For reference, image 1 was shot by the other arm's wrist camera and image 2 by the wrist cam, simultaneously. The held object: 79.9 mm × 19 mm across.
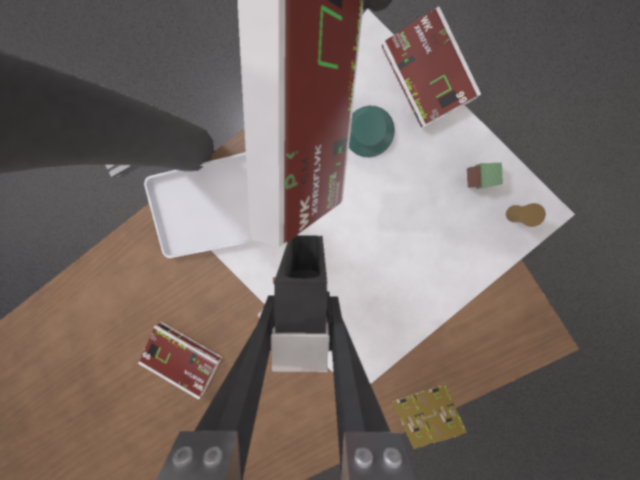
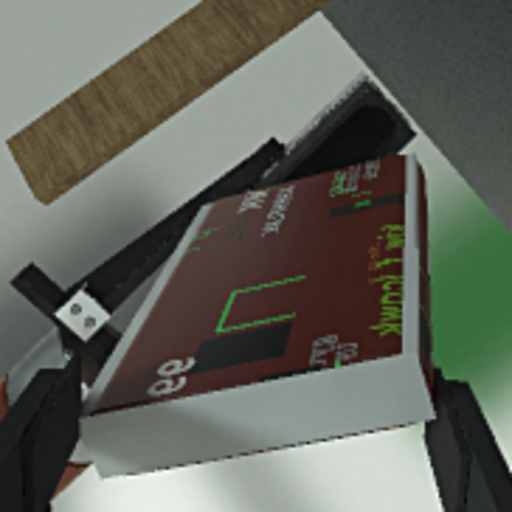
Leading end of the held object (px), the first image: [304, 216]
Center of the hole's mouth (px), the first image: [304, 252]
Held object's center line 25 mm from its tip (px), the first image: [306, 175]
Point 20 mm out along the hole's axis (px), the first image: [304, 220]
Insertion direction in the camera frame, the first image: [-0.03, 0.96, 0.27]
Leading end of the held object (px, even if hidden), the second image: [314, 201]
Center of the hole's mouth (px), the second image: [312, 189]
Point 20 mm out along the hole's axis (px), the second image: [312, 201]
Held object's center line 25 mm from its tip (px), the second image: [305, 230]
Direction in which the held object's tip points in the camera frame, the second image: [0.10, -0.38, 0.92]
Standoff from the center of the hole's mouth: 22 mm
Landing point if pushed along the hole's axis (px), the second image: [313, 187]
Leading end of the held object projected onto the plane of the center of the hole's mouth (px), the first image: [304, 252]

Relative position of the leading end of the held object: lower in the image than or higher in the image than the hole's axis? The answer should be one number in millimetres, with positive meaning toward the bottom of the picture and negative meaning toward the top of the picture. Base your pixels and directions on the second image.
0

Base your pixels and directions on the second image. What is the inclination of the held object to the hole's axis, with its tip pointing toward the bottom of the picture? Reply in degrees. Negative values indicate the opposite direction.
-10

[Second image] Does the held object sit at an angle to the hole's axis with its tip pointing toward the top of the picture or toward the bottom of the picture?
Up

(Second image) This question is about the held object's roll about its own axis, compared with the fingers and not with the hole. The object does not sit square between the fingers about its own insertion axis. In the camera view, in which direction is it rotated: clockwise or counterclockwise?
Counterclockwise

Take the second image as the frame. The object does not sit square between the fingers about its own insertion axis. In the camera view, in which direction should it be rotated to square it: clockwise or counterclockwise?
Clockwise

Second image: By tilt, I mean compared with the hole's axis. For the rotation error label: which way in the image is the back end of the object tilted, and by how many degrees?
Left, 7°

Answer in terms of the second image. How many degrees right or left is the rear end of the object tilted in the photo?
7° left.

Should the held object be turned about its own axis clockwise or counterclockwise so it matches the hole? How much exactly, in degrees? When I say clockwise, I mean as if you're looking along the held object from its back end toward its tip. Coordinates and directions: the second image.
27 deg counterclockwise

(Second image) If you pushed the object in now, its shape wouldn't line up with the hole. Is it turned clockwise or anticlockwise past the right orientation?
It's turned clockwise past it.

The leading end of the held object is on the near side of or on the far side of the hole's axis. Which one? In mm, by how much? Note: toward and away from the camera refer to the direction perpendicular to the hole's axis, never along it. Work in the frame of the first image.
1 mm to the far side
